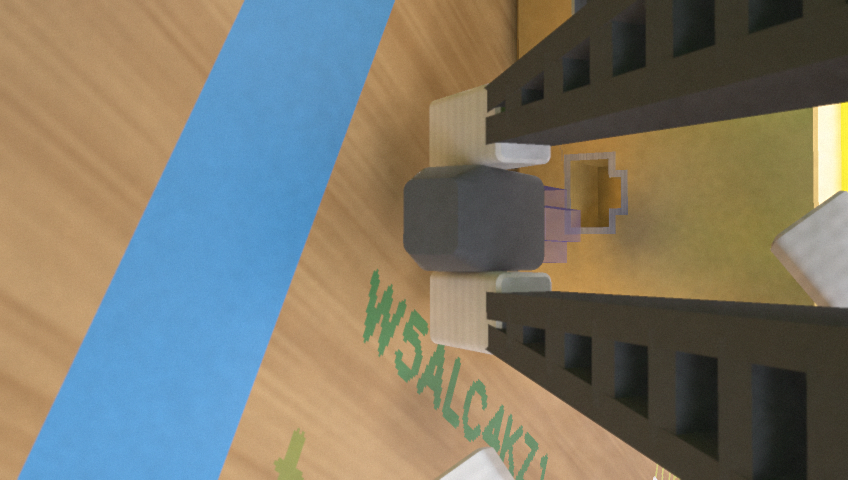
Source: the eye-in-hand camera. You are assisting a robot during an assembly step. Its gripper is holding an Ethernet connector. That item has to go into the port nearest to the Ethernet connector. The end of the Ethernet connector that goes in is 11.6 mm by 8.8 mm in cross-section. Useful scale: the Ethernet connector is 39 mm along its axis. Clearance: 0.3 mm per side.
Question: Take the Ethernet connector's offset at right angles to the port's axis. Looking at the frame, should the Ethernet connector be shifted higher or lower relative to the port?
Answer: Higher

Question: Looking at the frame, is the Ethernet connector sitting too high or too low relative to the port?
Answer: Too low

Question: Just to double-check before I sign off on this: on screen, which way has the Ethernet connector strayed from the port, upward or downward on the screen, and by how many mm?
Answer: Downward, 6.2 mm
